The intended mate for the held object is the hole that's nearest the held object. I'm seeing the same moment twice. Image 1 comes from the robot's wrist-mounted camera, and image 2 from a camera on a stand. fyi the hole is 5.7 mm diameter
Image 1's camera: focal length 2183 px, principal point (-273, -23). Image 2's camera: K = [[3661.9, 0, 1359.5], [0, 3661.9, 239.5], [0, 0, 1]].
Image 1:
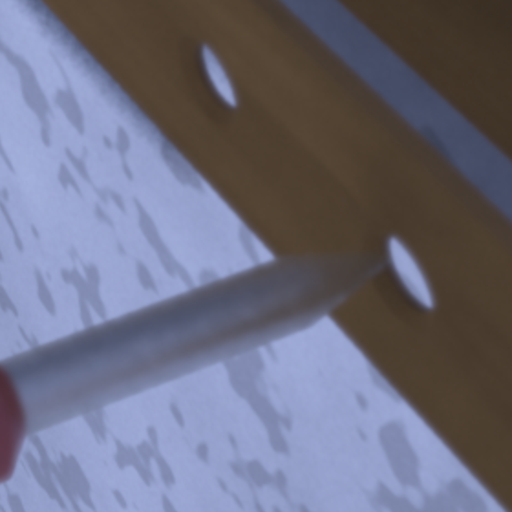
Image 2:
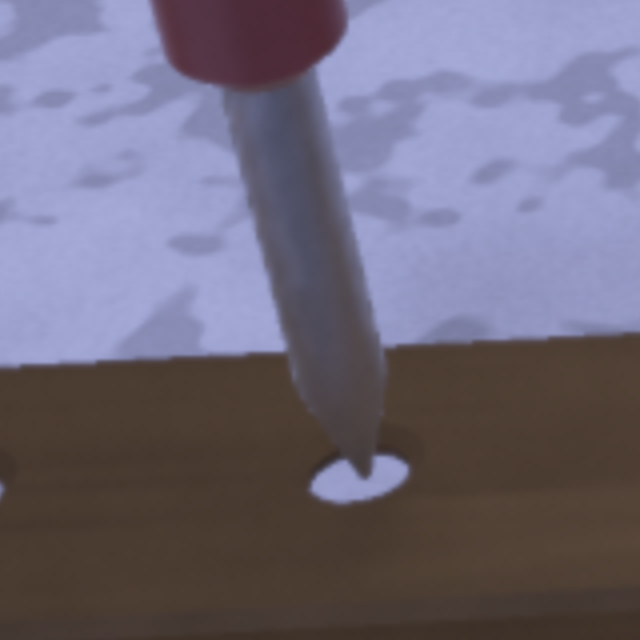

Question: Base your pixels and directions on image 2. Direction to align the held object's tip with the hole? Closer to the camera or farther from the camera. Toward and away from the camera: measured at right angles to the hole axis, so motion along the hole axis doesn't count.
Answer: Farther
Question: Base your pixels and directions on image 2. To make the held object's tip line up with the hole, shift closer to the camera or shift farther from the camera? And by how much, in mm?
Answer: Farther, 1.9 mm
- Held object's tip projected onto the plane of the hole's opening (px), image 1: (389, 255)
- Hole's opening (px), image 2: (356, 461)
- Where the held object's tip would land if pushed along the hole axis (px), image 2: (366, 477)
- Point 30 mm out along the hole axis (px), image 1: (16, 469)
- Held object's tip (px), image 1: (387, 257)
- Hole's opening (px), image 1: (396, 279)
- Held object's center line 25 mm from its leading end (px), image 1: (69, 377)
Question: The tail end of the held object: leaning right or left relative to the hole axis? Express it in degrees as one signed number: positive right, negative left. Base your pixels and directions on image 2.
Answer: -2
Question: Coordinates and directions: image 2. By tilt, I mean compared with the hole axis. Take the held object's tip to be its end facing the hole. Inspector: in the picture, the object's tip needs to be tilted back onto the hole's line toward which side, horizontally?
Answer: Left
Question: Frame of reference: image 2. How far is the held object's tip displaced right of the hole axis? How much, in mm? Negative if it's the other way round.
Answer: 0.3
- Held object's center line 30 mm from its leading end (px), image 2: (262, 56)
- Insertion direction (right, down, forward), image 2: [0.02, 0.84, 0.53]
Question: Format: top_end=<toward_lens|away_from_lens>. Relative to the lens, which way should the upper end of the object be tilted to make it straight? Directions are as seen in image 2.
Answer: top_end=away_from_lens
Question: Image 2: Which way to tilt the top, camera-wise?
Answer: Away from the camera.
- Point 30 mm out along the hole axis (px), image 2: (261, 1)
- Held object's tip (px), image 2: (365, 474)
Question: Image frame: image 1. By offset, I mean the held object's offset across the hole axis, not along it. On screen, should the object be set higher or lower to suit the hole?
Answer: lower
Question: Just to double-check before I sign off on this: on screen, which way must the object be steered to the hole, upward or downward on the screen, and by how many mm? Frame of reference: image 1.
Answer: Downward, 1.6 mm
